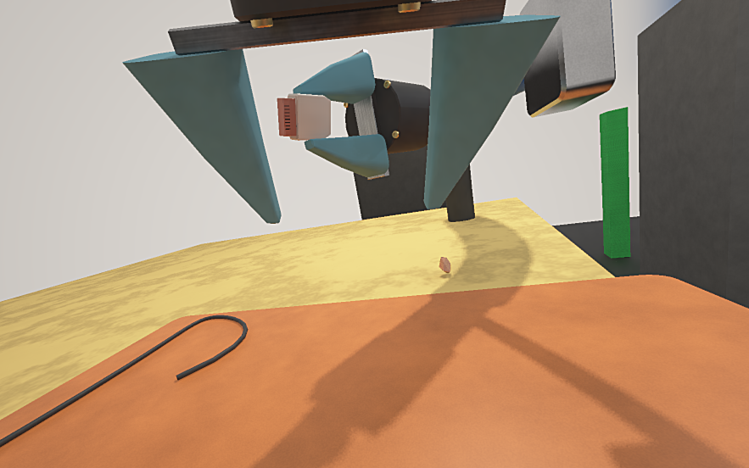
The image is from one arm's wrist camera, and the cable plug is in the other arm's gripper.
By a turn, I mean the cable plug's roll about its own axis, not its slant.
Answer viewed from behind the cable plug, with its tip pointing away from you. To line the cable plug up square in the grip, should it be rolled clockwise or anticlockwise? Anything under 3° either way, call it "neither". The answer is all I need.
clockwise
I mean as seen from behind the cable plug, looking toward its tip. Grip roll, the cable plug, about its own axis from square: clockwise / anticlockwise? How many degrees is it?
anticlockwise, 18.4°
